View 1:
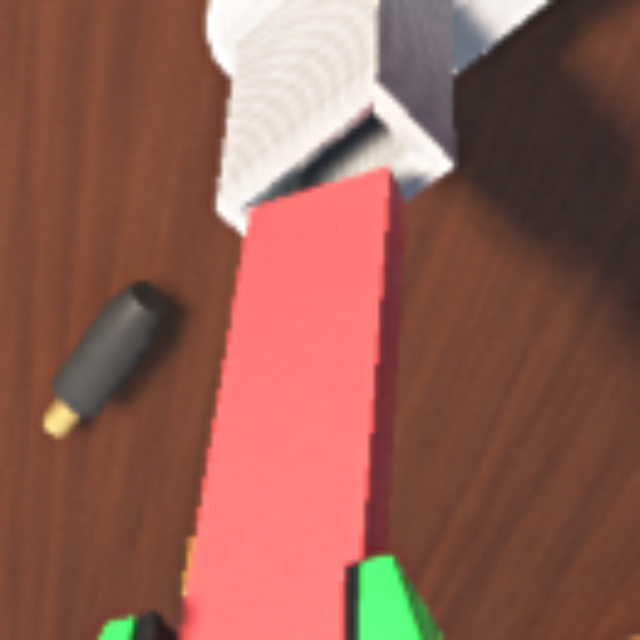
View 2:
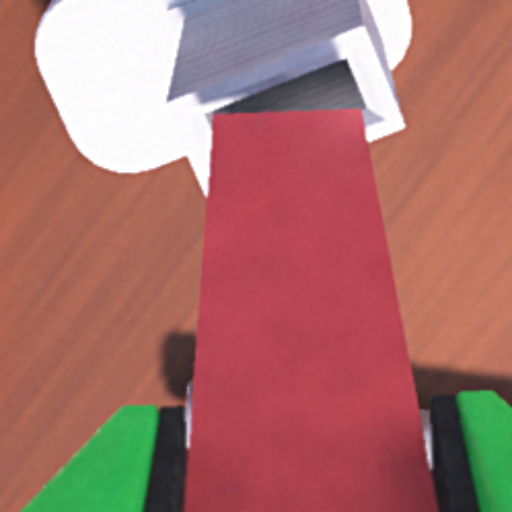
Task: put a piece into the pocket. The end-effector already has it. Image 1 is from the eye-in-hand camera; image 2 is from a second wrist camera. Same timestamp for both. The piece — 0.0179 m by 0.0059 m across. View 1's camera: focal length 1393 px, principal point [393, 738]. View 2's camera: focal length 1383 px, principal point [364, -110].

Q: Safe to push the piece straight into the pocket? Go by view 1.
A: Not yet. Roll the piece 21° anticlockwise, as seen from its tail end. Then slide it straight in.
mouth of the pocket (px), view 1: [333, 188]
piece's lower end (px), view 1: [328, 207]
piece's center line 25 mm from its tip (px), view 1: [312, 345]
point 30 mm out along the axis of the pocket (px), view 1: [323, 360]
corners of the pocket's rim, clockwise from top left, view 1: [256, 213], [372, 120], [413, 162], [297, 250]
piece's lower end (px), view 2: [287, 133]
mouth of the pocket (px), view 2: [285, 115]
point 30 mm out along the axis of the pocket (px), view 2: [288, 220]
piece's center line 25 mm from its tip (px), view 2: [293, 232]
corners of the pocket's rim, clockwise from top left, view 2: [202, 118], [347, 61], [368, 112], [224, 169]
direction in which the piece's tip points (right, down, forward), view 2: [-0.08, -0.24, 0.97]
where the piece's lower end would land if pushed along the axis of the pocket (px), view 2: [287, 120]
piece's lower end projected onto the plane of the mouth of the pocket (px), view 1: [329, 184]
